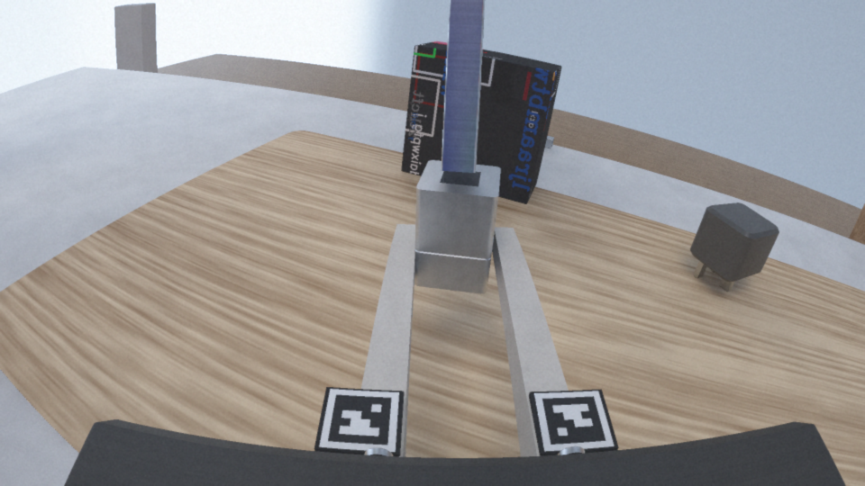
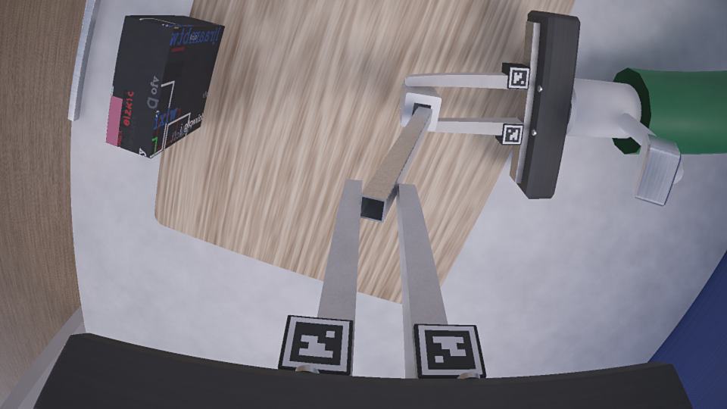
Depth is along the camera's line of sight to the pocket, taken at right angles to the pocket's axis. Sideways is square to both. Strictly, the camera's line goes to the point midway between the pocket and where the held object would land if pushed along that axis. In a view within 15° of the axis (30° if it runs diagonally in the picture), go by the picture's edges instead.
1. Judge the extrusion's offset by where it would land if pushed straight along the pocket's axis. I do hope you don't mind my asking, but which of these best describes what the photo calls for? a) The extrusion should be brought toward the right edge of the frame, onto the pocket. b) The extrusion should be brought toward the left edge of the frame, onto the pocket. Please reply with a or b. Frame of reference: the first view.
a

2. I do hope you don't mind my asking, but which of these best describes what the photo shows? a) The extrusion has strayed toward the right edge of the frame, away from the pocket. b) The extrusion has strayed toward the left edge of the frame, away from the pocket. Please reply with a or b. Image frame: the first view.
b

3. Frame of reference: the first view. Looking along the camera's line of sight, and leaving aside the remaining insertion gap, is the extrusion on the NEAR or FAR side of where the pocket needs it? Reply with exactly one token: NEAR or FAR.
NEAR

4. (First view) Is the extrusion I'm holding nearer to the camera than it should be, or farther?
It's nearer than it should be.

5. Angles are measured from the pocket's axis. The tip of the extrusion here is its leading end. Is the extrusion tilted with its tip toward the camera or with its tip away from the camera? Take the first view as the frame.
It's tilted 15° with its tip toward the camera.

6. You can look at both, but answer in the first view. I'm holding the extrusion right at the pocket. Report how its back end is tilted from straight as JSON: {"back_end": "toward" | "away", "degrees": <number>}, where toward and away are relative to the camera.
{"back_end": "away", "degrees": 15}

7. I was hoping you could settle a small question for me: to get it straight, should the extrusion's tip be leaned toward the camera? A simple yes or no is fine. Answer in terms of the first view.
No
